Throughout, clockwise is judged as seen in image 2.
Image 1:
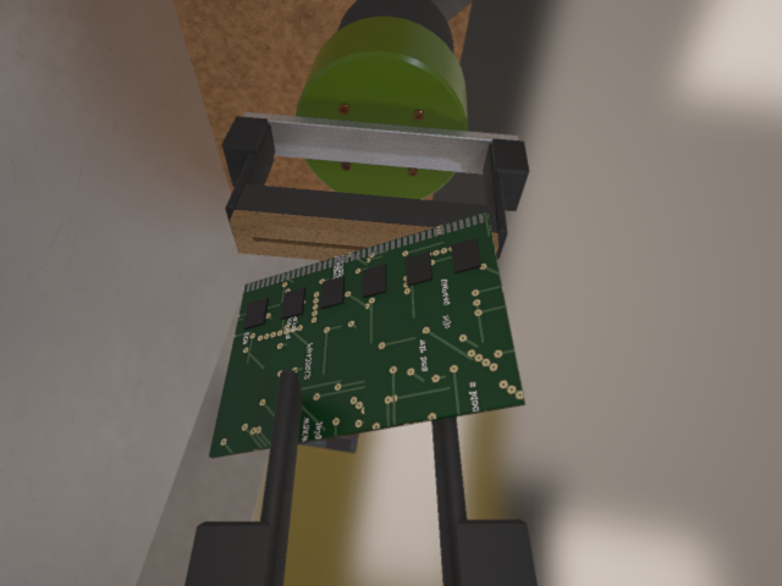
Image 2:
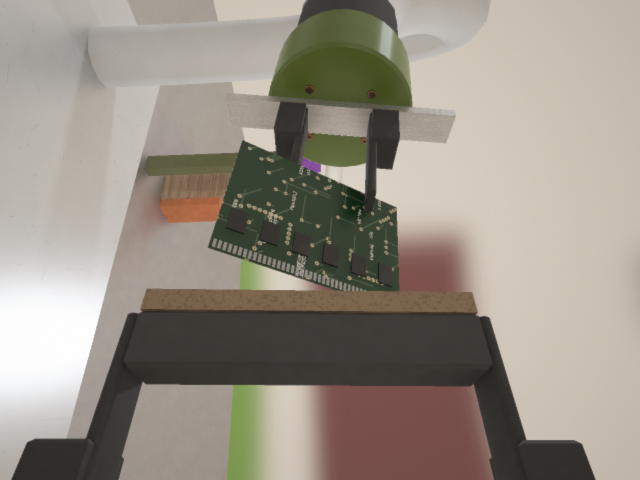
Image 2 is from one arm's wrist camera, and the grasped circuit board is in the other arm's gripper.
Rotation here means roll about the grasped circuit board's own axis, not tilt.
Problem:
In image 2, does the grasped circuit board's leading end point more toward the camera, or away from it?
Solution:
toward

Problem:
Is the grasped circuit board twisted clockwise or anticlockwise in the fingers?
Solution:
clockwise
